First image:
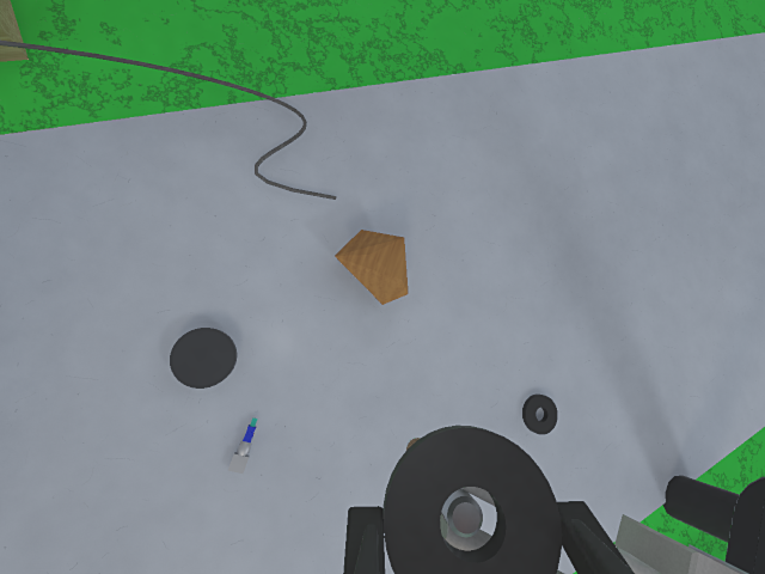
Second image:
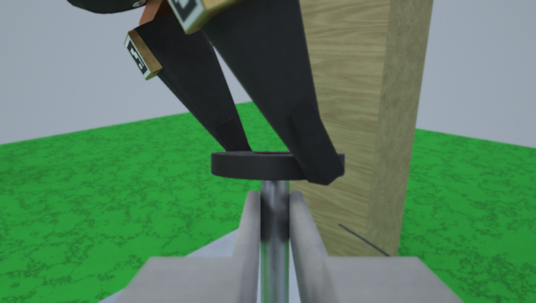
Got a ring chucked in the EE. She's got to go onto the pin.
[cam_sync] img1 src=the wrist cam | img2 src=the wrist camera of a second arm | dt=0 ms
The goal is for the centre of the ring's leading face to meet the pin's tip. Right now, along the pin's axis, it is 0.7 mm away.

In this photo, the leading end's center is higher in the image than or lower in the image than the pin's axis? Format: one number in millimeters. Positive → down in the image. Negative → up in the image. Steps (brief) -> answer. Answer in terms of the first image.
Leading end at [466, 514], pin at [466, 518]
Gap along the axis ≈ 0.7 mm
Pushed straight on, it lands at [465, 513]
Its miss has a component of 4.5 px up in the image
Scale that way ≈ 3.98 px/mm
Offset = 4.5 / 3.98 = 1.1 mm
=> -1.1
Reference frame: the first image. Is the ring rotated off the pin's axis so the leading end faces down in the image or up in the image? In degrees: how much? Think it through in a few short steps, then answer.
Leading end at [466, 514]
10 mm back along its center line: [476, 527]
If it were straight, that would be at [475, 527]
The difference has a component of 0.2 px up in the image
At about 4.47 px/mm, that's 0.2 / 4.47 = 0.0 mm
Its rear end leans asin(0.0 / 10) = 0° that way
=> 0°
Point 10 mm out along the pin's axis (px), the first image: [476, 531]
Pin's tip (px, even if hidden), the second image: [274, 175]
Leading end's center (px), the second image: [277, 172]
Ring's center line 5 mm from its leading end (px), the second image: [277, 159]
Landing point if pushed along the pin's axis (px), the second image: [277, 174]
